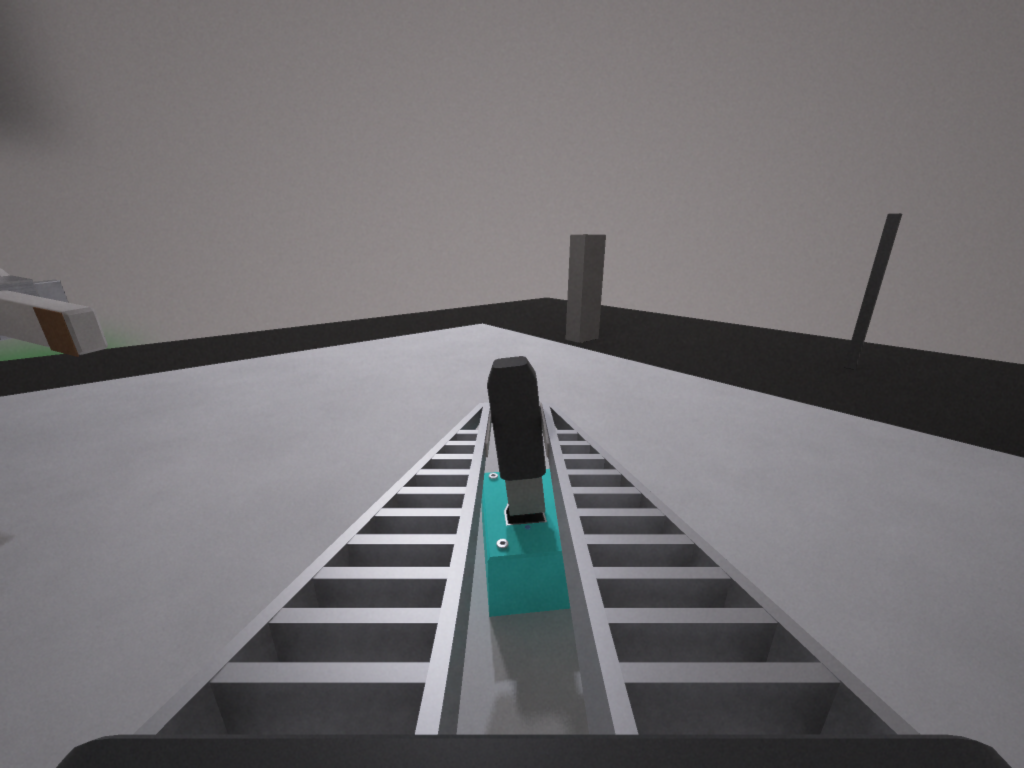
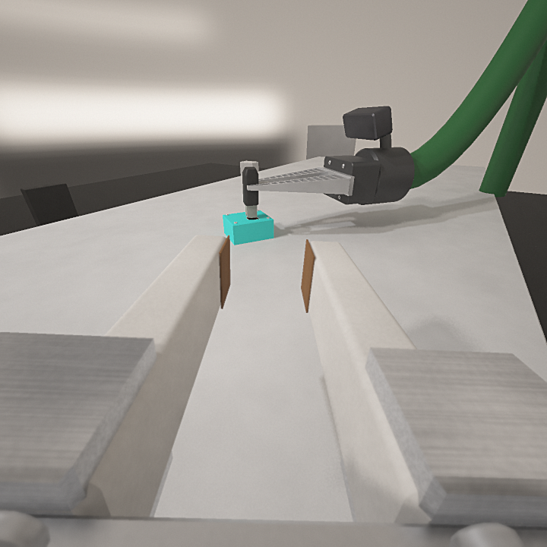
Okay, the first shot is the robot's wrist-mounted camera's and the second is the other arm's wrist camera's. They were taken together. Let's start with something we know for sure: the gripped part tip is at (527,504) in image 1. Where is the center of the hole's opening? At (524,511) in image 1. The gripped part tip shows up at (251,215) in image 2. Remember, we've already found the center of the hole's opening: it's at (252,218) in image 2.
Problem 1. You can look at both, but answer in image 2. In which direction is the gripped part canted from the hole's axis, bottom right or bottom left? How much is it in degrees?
left, 2 degrees
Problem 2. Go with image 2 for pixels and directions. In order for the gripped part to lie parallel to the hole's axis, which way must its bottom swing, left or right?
right
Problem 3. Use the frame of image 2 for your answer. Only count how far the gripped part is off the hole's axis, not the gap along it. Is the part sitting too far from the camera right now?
Yes
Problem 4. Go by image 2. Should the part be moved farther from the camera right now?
No
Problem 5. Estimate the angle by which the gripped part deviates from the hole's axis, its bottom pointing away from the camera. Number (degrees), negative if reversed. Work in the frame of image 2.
+6
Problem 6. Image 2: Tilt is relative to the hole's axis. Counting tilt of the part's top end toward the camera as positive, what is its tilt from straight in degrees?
6°
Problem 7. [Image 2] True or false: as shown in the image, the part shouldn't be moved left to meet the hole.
True
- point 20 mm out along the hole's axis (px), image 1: (524,467)
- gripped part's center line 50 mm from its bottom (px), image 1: (512,384)
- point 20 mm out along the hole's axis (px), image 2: (251,202)
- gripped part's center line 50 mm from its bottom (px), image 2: (250,175)
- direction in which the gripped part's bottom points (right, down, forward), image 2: [-0.03, 0.81, 0.59]
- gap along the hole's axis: 2.7 mm
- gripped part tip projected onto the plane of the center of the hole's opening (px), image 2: (251,217)
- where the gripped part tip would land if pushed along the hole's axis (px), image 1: (527,510)
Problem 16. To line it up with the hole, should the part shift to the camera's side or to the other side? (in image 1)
the camera's side
